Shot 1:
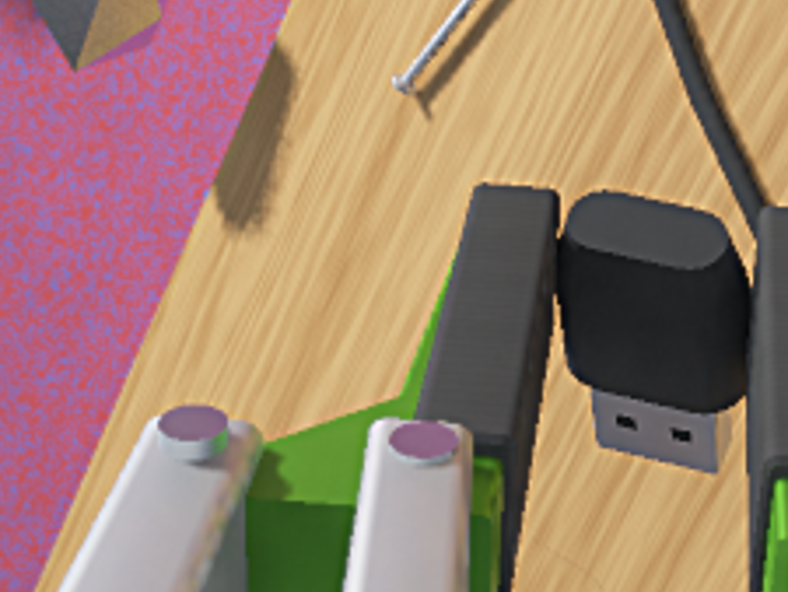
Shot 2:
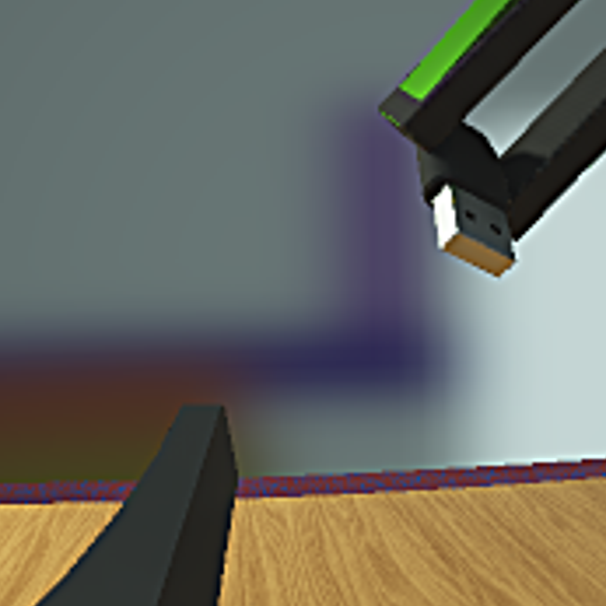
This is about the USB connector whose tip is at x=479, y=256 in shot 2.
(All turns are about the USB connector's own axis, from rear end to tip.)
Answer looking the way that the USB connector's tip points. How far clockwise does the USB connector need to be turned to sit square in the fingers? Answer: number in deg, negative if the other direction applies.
-14
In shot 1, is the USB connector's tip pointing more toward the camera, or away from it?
Away
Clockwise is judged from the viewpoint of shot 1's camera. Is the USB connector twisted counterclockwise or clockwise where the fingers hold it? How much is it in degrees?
Clockwise, 14°
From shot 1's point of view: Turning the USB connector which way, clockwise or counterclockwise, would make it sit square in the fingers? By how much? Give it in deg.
Counterclockwise, 14°
